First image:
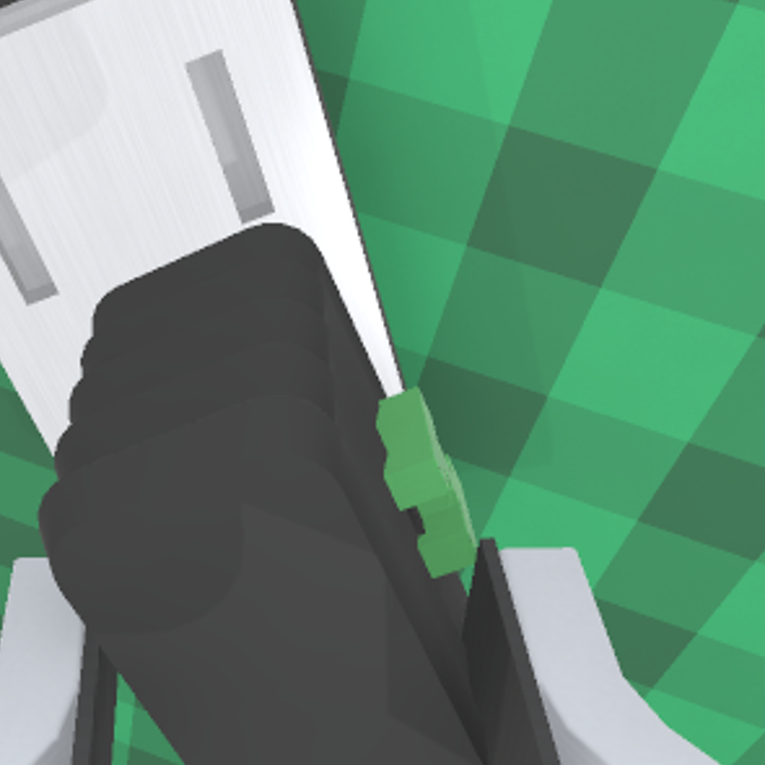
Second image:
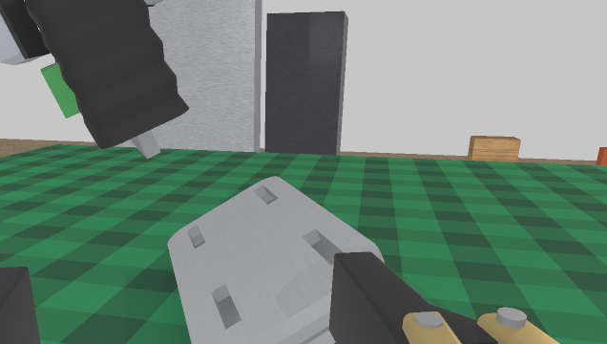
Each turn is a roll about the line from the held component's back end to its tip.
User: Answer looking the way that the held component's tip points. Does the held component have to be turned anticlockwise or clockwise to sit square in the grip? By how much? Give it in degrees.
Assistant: clockwise, 24.9 degrees

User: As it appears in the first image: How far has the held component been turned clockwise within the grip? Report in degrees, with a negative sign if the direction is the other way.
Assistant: -24.9
